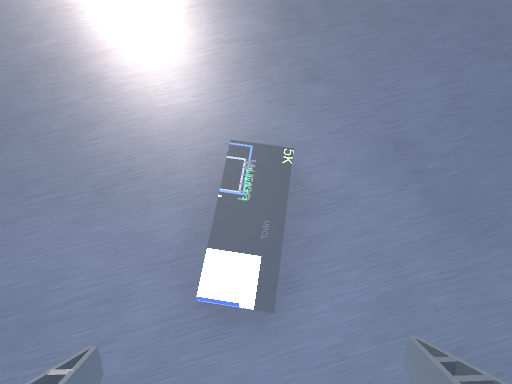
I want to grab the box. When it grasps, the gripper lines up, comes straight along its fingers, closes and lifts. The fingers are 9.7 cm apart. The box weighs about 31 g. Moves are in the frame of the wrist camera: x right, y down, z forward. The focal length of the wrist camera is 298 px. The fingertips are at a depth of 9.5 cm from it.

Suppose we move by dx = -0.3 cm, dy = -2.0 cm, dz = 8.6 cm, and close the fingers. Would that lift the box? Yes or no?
Yes

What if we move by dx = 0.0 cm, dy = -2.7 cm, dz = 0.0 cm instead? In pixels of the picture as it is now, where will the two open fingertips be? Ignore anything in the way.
[100, 273] and [405, 264]
